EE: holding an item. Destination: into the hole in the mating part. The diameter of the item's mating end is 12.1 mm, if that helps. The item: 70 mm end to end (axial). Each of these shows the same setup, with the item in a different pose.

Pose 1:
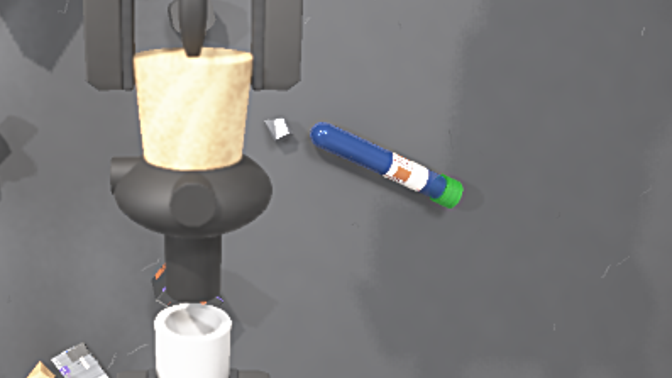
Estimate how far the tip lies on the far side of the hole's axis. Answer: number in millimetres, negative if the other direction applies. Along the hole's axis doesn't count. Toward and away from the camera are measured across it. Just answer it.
0.0
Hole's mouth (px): [192, 321]
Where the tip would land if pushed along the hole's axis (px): [192, 321]
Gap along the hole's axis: 7.8 mm

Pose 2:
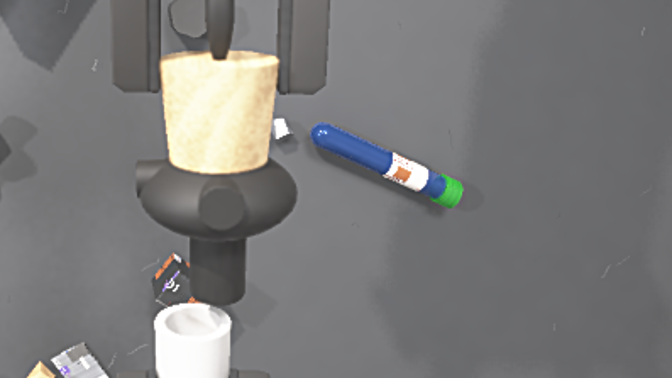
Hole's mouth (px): [192, 321]
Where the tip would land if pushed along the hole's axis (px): [216, 321]
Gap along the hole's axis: 7.2 mm

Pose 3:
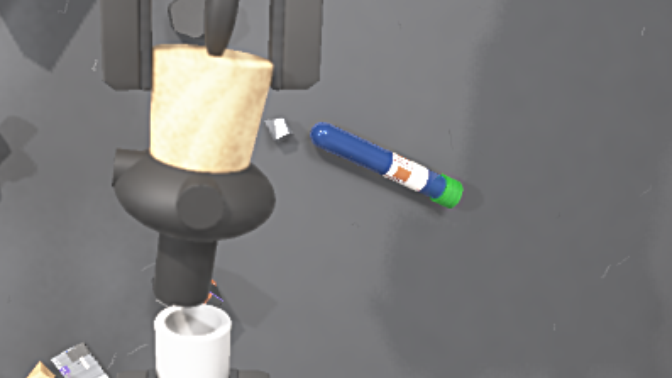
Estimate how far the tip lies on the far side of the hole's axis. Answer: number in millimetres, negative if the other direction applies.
-3.5
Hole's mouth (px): [192, 321]
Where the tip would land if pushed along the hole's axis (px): [180, 329]
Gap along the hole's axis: 8.8 mm

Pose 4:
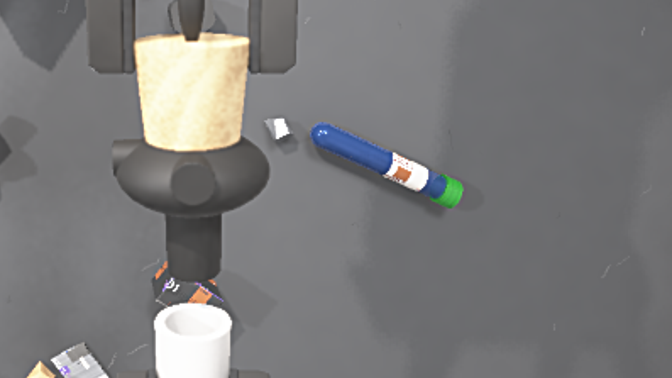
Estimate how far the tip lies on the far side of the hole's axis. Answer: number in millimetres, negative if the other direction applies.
5.2
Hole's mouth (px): [192, 321]
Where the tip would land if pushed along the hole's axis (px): [194, 310]
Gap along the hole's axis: 10.2 mm

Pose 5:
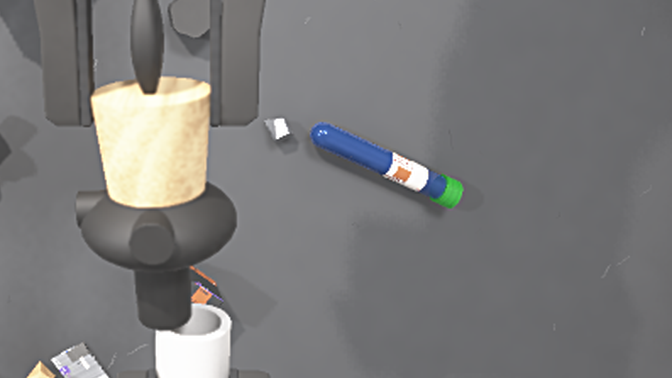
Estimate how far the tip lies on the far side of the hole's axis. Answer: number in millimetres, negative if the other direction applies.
0.2
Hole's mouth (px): [192, 321]
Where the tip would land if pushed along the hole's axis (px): [165, 321]
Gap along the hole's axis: 1.4 mm

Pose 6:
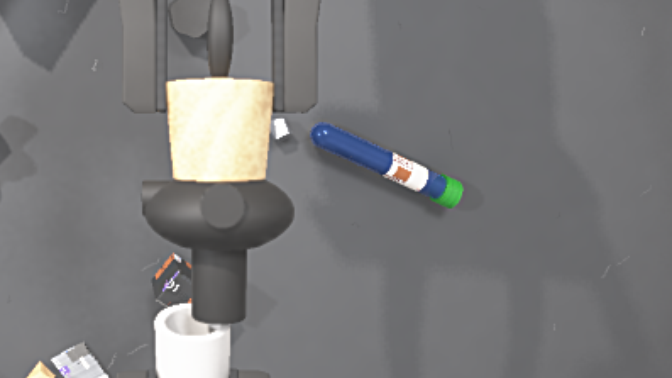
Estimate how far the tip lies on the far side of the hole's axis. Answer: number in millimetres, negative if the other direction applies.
-1.0
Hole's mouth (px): [192, 321]
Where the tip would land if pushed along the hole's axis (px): [218, 324]
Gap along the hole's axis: 1.7 mm

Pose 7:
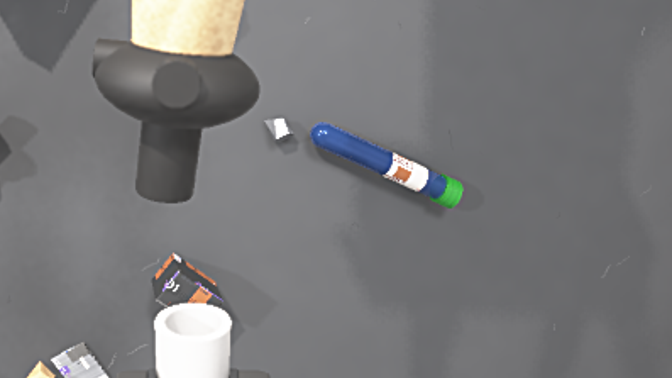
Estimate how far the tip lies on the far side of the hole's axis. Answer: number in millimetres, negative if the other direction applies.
1.1
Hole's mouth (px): [192, 321]
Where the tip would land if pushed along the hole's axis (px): [166, 319]
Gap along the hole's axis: 30.0 mm

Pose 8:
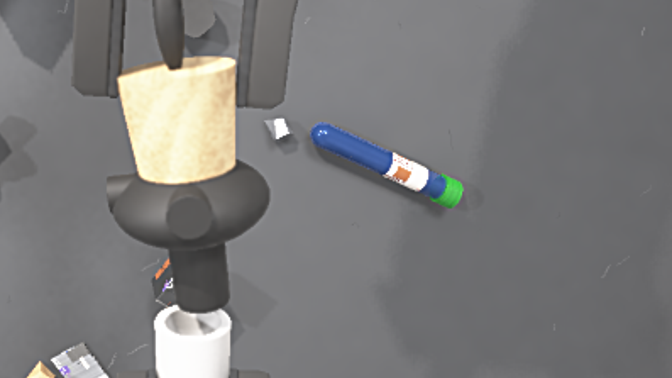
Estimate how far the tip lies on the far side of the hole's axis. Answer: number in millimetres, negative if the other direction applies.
-0.8
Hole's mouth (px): [192, 321]
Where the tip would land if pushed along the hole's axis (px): [202, 323]
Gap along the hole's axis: 5.8 mm
